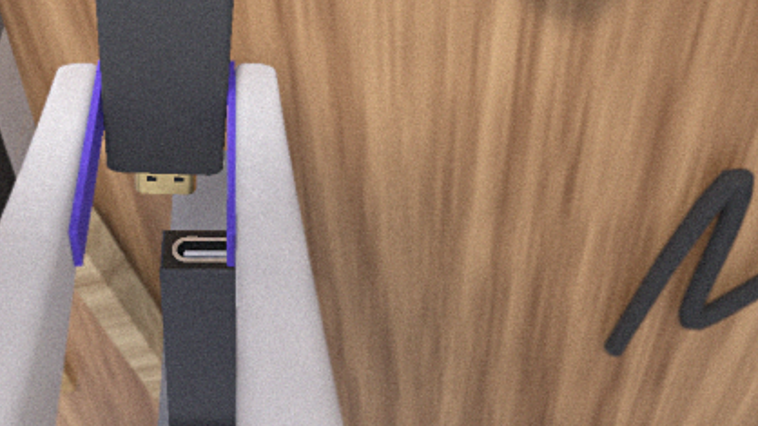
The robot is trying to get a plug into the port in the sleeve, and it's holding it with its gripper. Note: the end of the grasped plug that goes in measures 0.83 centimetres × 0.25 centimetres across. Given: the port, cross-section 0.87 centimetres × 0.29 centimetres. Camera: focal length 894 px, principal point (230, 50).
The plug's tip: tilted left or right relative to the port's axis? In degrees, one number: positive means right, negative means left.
-2
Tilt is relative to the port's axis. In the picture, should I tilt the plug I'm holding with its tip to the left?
No
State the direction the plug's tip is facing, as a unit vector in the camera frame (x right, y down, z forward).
[-0.05, 0.74, 0.67]
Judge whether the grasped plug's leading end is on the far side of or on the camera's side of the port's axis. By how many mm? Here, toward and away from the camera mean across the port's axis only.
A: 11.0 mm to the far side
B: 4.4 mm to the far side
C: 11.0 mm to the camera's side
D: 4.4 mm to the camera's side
B
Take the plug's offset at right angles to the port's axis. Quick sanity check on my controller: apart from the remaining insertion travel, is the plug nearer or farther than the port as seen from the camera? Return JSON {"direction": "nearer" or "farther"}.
{"direction": "farther"}
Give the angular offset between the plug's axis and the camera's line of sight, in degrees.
39 degrees
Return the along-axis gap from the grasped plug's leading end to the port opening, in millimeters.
8.1 mm
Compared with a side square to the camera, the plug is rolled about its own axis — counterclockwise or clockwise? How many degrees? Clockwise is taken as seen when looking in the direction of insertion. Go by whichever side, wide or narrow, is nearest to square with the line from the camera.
clockwise, 3 degrees
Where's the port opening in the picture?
(208, 249)
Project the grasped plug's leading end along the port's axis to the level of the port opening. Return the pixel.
(167, 225)
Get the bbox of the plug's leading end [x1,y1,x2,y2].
[135, 180, 195, 195]
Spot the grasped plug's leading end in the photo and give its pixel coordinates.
(165, 187)
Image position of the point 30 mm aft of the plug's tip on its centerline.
(165, 19)
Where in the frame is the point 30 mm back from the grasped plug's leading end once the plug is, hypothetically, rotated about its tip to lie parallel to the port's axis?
(157, 13)
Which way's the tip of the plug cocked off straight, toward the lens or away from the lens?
Away
